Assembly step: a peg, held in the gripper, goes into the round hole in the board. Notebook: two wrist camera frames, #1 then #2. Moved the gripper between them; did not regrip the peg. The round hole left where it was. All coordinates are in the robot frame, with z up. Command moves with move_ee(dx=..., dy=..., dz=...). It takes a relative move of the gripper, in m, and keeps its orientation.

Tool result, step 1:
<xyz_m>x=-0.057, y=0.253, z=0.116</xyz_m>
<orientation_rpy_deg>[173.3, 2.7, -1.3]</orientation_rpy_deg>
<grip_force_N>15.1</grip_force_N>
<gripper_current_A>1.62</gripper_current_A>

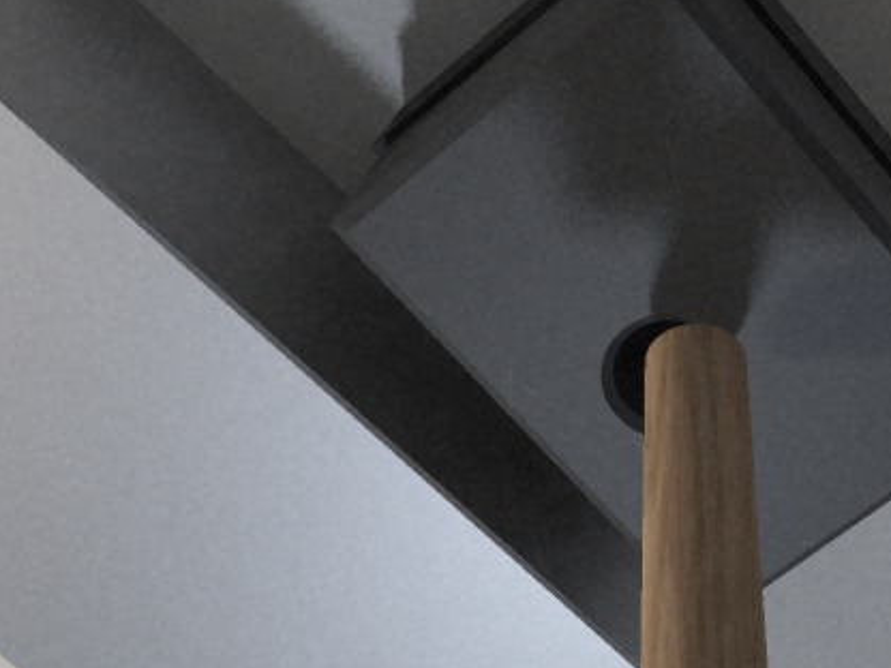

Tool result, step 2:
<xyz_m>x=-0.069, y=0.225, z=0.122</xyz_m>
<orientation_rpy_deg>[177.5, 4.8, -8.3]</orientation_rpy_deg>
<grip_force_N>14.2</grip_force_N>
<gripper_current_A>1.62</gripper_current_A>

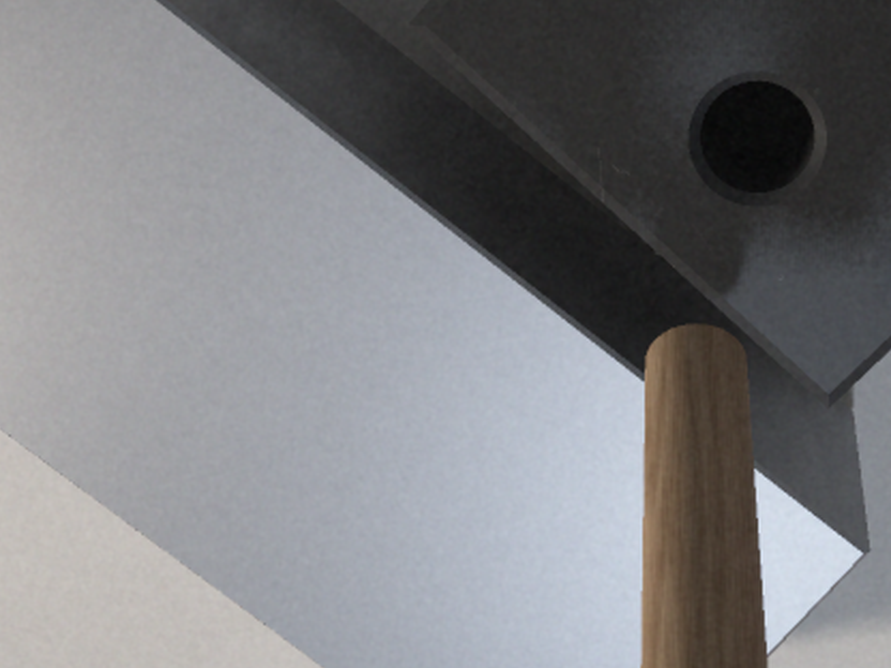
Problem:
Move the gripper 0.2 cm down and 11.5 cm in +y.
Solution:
move_ee(dx=0.000, dy=0.115, dz=-0.002)
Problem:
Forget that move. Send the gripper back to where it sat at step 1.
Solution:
move_ee(dx=0.012, dy=0.028, dz=-0.006)
